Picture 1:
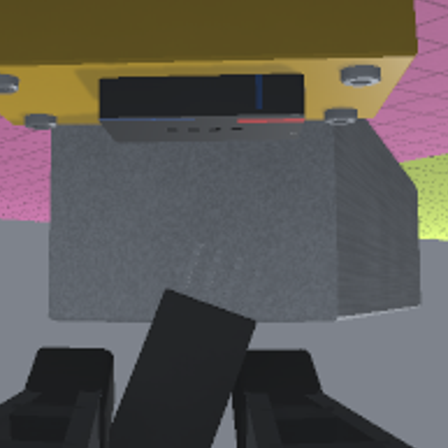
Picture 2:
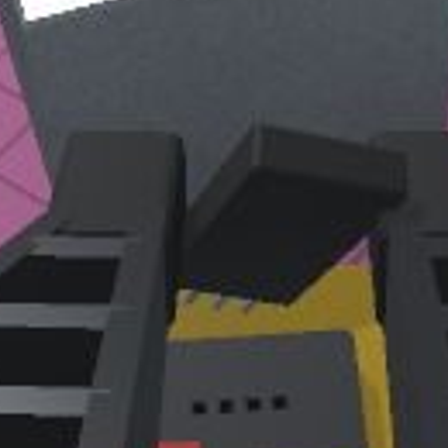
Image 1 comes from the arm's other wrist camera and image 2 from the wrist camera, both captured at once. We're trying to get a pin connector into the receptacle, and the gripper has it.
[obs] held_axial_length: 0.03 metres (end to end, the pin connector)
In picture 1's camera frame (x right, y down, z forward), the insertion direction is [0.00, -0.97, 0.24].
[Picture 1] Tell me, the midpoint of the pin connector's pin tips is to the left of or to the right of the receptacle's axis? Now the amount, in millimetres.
right, 2.9 mm
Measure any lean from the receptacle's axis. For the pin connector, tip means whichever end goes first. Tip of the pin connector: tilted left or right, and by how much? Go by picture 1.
Right by 20°
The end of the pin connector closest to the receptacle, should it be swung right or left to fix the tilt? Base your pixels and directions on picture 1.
It should be swung left.
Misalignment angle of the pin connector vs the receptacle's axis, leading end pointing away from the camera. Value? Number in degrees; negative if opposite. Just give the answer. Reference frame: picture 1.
13
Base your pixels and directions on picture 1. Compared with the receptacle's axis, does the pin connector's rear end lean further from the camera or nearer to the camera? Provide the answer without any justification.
nearer
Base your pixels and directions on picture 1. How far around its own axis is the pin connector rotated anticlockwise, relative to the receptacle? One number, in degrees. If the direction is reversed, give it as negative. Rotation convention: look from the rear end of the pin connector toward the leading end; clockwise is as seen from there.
-4
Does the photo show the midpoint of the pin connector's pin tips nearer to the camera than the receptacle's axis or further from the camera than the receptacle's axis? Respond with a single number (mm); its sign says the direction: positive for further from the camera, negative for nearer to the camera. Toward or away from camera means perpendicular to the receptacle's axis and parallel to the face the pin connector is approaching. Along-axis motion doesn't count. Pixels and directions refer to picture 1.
2.6
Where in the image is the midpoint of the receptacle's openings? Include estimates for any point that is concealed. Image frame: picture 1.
[204, 129]
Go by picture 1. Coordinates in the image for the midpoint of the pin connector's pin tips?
[229, 254]
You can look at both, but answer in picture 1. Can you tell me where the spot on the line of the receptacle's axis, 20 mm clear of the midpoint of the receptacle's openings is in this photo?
[205, 301]
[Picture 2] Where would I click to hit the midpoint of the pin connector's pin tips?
[200, 303]
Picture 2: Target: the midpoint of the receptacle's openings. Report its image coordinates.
[240, 405]
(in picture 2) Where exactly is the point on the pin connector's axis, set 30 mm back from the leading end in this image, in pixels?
[331, 160]
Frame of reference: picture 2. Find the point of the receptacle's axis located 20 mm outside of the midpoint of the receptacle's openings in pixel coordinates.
[232, 293]
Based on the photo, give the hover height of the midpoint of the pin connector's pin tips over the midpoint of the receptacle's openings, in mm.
14.5 mm
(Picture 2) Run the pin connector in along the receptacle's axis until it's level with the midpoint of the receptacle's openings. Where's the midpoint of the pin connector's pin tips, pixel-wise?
[208, 383]
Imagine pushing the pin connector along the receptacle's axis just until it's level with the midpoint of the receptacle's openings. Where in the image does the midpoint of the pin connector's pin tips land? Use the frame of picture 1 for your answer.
[228, 133]
